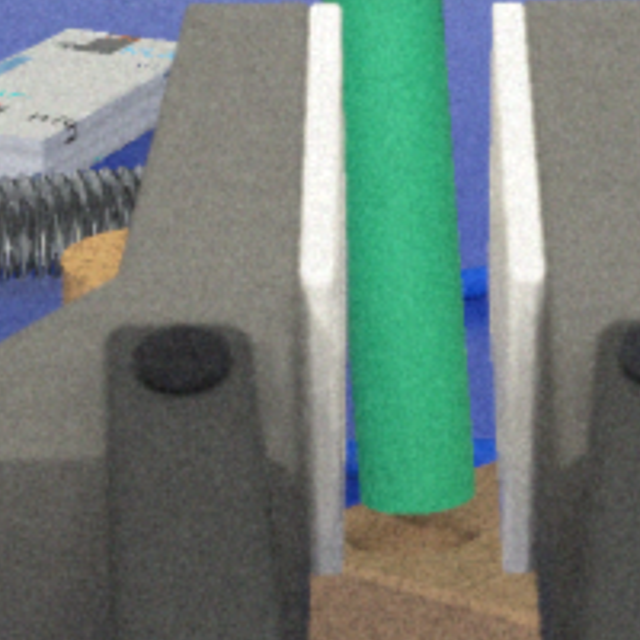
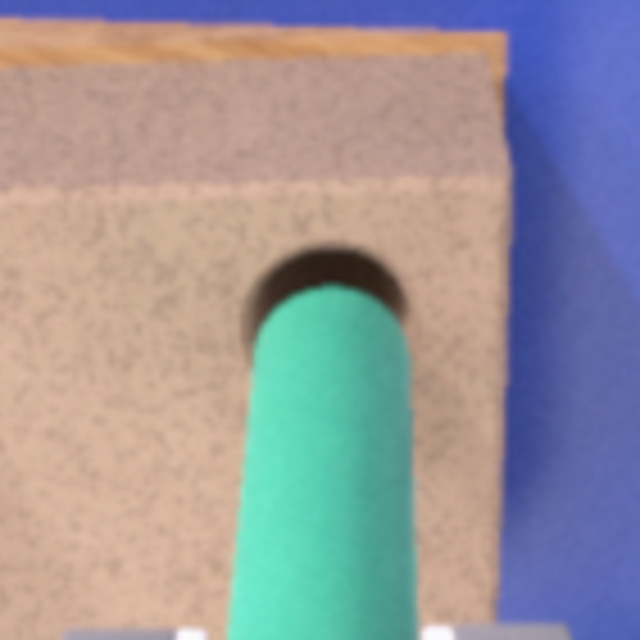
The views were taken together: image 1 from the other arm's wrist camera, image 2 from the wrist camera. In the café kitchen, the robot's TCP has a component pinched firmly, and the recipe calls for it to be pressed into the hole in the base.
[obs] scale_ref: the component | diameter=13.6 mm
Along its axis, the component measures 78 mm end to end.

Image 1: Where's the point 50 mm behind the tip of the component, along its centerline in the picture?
(387, 74)

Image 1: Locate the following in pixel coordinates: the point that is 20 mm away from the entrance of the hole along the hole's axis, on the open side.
(401, 368)

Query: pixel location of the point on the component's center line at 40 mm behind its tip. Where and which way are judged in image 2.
(324, 584)

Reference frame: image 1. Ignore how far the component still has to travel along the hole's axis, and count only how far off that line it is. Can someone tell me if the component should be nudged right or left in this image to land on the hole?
It should be nudged left.

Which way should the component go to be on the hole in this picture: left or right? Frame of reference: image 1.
left

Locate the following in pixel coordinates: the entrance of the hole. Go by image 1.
(412, 533)

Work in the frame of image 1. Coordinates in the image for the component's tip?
(418, 494)

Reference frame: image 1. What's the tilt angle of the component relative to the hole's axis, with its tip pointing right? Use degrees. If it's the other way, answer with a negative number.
0

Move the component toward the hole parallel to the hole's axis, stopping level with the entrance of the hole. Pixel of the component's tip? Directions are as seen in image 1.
(420, 531)

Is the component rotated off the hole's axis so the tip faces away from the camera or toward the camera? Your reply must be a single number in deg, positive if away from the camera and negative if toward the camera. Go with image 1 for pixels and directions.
+3

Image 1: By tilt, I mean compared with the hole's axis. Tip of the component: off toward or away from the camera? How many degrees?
Away, 3°

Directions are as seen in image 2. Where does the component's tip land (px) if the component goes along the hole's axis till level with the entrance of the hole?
(331, 341)

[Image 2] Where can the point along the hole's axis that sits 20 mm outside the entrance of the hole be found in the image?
(335, 433)

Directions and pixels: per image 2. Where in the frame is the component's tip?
(332, 363)

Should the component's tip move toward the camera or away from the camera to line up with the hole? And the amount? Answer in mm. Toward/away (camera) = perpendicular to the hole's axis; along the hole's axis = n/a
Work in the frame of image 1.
toward, 1 mm

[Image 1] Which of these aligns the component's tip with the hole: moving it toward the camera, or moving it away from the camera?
toward

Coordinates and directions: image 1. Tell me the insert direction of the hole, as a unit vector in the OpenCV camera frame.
[0.07, 0.98, 0.20]

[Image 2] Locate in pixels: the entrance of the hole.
(331, 328)
